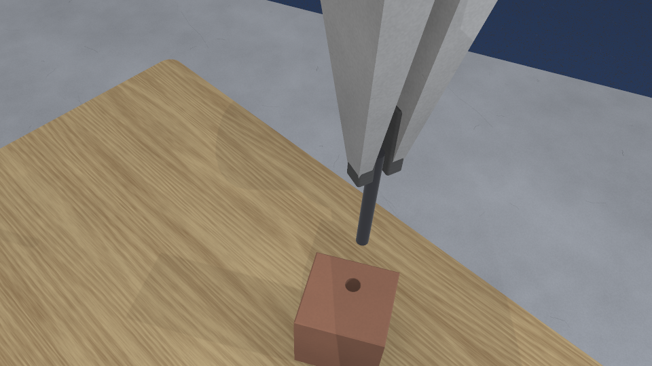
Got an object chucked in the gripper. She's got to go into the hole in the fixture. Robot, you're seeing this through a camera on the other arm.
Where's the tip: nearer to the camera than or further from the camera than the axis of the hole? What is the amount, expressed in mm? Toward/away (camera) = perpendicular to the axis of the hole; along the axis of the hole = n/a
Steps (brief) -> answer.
Tip at (362, 240), hole at (352, 284)
Gap along the axis ≈ 36.2 mm
Pushed straight in, it lands at (354, 286)
Its miss has a component of 1.0 px nearer to the camera
Scale that way ≈ 2.05 px/mm
Offset = 1.0 / 2.05 = 0.5 mm
Final answer: nearer, 0.5 mm

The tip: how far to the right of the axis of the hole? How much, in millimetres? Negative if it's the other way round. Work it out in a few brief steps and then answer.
Tip at (362, 240), hole at (352, 284)
Gap along the axis ≈ 36.2 mm
Pushed straight in, it lands at (354, 286)
Its miss has a component of 2.1 px to the right
Scale that way ≈ 2.32 px/mm
Offset = 2.1 / 2.32 = 0.9 mm
Final answer: 0.9
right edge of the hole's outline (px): (360, 285)
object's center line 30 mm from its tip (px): (370, 191)
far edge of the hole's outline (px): (353, 277)
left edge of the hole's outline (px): (345, 283)
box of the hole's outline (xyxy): [345, 277, 360, 291]
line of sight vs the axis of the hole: 29 degrees
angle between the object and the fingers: 1 degree
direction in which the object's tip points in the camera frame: [-0.04, 0.63, 0.77]
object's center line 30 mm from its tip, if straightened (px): (370, 191)
